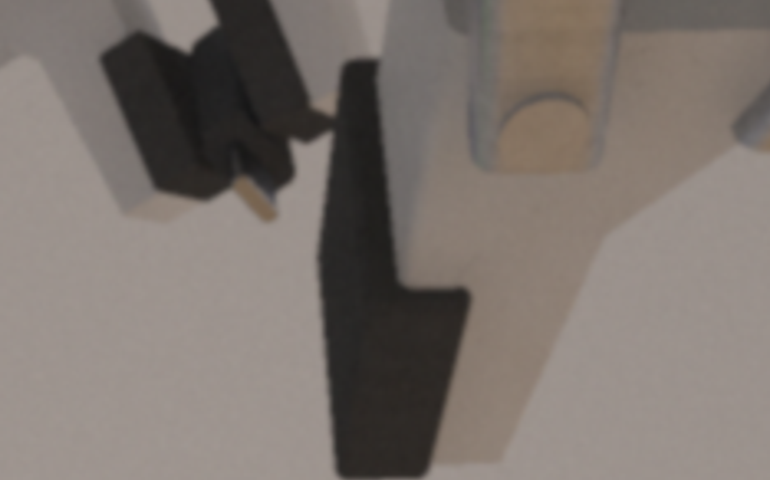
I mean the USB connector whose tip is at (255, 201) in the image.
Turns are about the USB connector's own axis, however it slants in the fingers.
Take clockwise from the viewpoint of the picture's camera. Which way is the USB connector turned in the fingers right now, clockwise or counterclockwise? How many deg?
6 deg counterclockwise

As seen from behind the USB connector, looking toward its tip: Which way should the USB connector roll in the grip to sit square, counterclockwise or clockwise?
Counterclockwise
